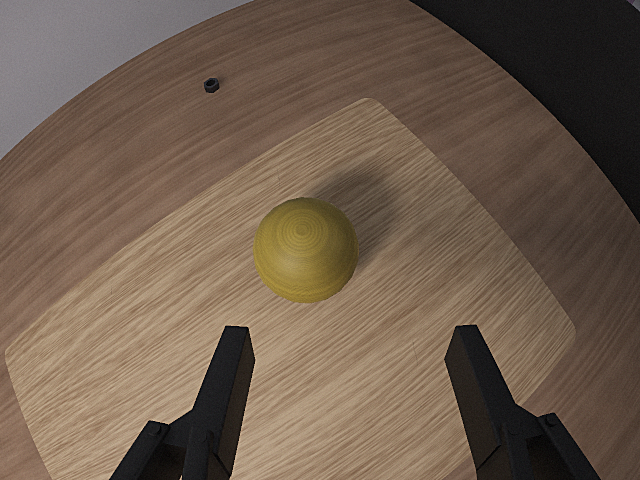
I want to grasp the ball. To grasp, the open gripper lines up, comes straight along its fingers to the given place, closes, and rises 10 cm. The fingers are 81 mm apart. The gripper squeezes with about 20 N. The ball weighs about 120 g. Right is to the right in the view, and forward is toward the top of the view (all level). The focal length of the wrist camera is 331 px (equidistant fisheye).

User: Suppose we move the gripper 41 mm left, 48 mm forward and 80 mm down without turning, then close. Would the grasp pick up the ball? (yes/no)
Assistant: no

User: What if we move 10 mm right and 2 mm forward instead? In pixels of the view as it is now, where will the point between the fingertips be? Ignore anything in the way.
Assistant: [376, 341]

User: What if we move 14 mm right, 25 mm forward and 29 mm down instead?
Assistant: [375, 299]

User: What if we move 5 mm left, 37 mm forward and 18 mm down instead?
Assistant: [336, 270]

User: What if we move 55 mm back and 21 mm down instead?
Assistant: [349, 462]
